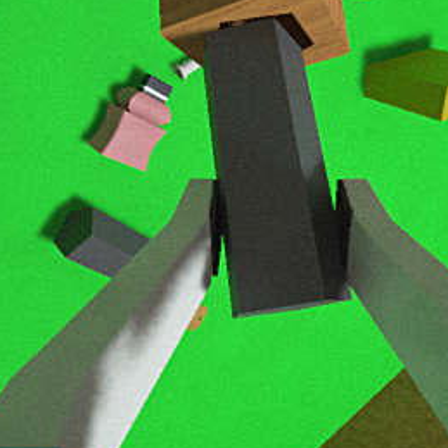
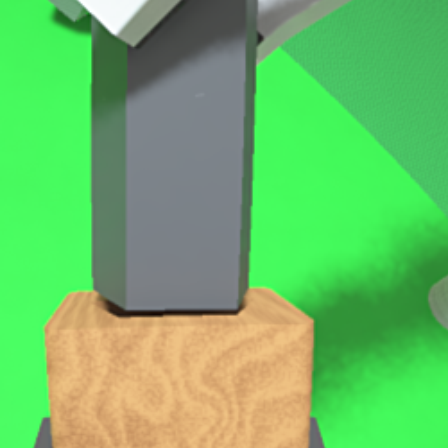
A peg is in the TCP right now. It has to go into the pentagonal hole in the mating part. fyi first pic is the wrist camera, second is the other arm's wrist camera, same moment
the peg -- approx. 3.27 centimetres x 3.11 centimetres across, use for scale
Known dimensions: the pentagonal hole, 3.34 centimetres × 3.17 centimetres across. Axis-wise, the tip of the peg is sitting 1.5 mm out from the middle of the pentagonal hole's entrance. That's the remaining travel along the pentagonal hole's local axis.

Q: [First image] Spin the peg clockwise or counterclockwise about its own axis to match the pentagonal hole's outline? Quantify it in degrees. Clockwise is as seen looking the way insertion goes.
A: 3 degrees clockwise
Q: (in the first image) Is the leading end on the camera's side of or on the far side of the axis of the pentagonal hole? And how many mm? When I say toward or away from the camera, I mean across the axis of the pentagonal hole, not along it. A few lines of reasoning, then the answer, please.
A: The first image: leading end at (248, 50), pentagonal hole at (261, 42)
The second image: leading end at (174, 293), pentagonal hole at (174, 303)
Let g be the gap along the axis, d the offset away from the first image's camera, and s the offset to the right in the first image
s ≈ -4.2 mm
In the first image it looks 2.0 mm out along the axis: 0.86 g + 0.51 d + 0.01 s = 2.0
In the second image it looks 0.0 mm across the axis (right is positive): -0.94 d - 0.33 s = 0.0
Solving: g = 1.5 mm, d = 1.5 mm
Answer: 1.5 mm to the far side
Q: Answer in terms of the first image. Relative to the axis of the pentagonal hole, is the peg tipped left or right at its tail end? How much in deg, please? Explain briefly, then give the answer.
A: Leading end at (248, 50)
50 mm back along its center line: (272, 203)
If it were straight, that would be at (262, 206)
The difference has a component of 10.5 px right
At about 3.58 px/mm, that's 10.5 / 3.58 = 2.9 mm
Its tail end leans asin(2.9 / 50) = 3° that way, so its leading end points left
Answer: 3 degrees right
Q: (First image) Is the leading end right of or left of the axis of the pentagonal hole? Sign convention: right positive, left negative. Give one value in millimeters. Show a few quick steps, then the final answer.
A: Leading end at (248, 50), pentagonal hole at (261, 42)
Gap along the axis ≈ 1.5 mm
Pushed straight in, it lands at (248, 46)
Its miss has a component of 13.4 px left
Scale that way ≈ 3.2 px/mm
Offset = 13.4 / 3.2 = 4.2 mm
Answer: -4.2
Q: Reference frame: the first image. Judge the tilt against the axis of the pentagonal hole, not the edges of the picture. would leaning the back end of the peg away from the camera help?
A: yes
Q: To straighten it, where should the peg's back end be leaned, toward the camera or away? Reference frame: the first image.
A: It should be leaned away from the camera.
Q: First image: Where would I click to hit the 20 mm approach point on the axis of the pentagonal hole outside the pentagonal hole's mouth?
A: (266, 101)
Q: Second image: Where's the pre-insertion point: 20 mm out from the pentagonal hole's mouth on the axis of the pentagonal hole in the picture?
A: (172, 200)
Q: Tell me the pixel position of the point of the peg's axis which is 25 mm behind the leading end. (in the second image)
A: (176, 167)
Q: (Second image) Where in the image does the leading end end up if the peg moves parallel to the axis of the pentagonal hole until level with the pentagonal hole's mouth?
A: (174, 300)
